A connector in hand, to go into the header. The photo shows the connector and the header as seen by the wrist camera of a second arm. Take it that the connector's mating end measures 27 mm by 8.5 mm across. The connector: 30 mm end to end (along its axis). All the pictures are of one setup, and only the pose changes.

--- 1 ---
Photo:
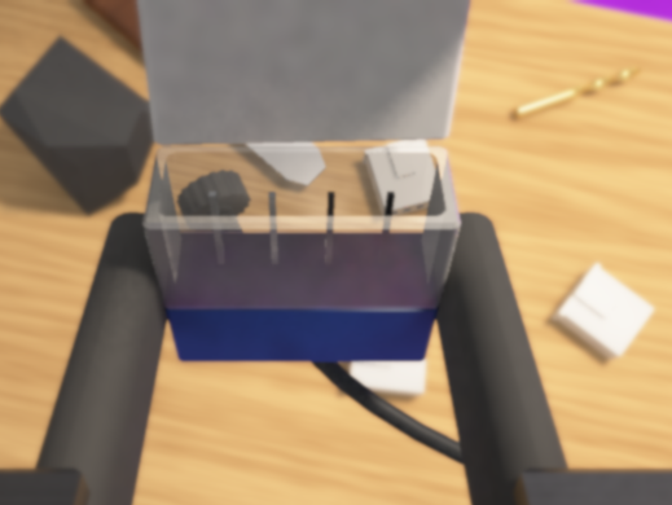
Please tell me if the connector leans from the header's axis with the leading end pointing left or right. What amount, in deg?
left, 1°

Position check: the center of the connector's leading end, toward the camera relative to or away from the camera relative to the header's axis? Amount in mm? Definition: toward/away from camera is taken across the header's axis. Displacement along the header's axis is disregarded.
away, 2 mm

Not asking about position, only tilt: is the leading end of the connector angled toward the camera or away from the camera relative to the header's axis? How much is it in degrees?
toward, 15°
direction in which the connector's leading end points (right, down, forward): [-0.02, 0.78, 0.62]

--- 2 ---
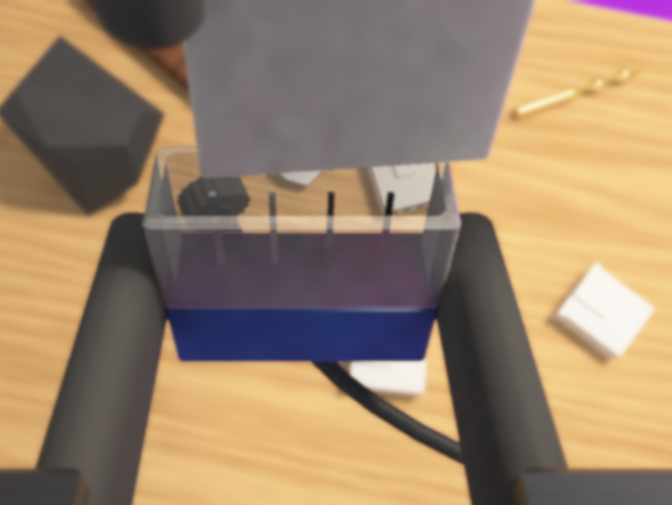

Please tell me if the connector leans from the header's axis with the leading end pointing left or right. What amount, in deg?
left, 1°

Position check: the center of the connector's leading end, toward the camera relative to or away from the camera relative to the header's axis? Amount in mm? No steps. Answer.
away, 1 mm

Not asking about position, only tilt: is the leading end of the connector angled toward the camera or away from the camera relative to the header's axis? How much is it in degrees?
0°
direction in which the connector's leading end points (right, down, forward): [-0.02, 0.61, 0.80]

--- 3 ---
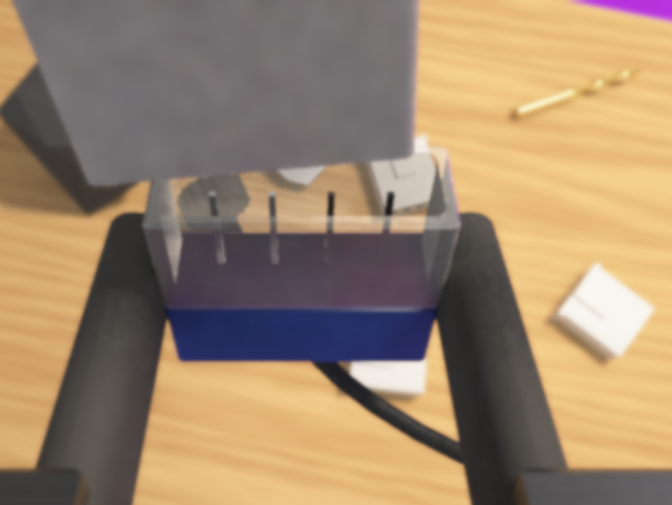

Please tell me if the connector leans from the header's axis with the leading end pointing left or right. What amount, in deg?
right, 5°

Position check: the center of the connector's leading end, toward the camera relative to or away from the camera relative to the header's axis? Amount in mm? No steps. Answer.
toward, 4 mm

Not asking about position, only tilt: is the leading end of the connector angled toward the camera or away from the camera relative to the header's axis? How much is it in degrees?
toward, 3°
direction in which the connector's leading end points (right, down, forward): [0.10, 0.64, 0.76]

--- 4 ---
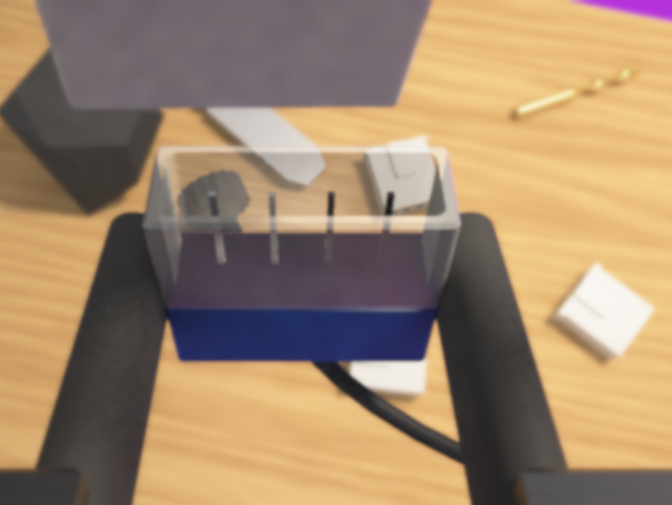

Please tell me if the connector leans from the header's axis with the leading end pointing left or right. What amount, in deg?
left, 4°

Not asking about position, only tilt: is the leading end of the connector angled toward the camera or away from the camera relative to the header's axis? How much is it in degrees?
away, 15°
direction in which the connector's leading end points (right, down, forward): [-0.09, 0.37, 0.93]

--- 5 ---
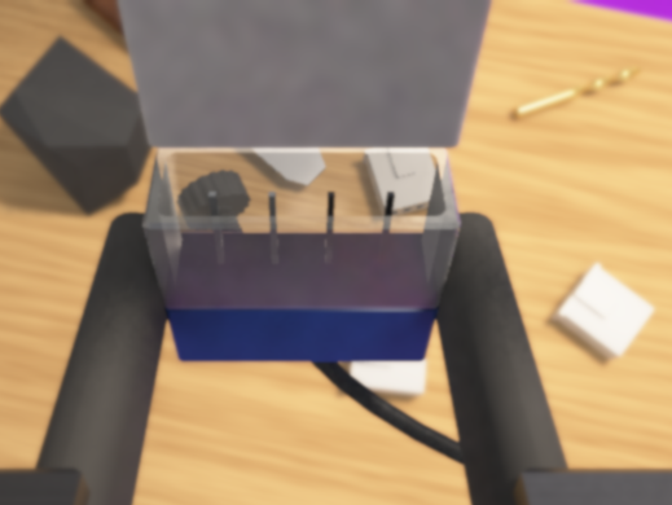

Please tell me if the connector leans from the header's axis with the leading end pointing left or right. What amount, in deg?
0°

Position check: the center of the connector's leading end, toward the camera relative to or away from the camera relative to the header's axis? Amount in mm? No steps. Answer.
0 mm

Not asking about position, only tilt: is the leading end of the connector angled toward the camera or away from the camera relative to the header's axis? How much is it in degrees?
0°
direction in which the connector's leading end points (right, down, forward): [0.00, 0.60, 0.80]

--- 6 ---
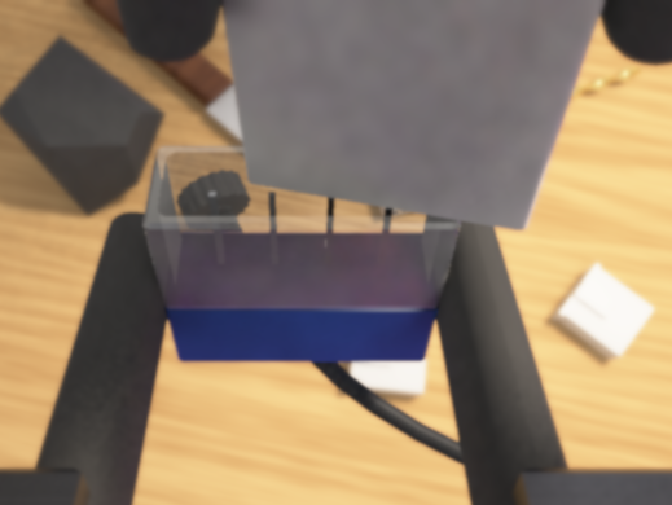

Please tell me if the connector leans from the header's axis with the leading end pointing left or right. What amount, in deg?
right, 2°

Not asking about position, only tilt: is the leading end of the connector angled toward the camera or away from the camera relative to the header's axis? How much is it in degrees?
away, 3°
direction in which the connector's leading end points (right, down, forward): [0.04, 0.55, 0.83]
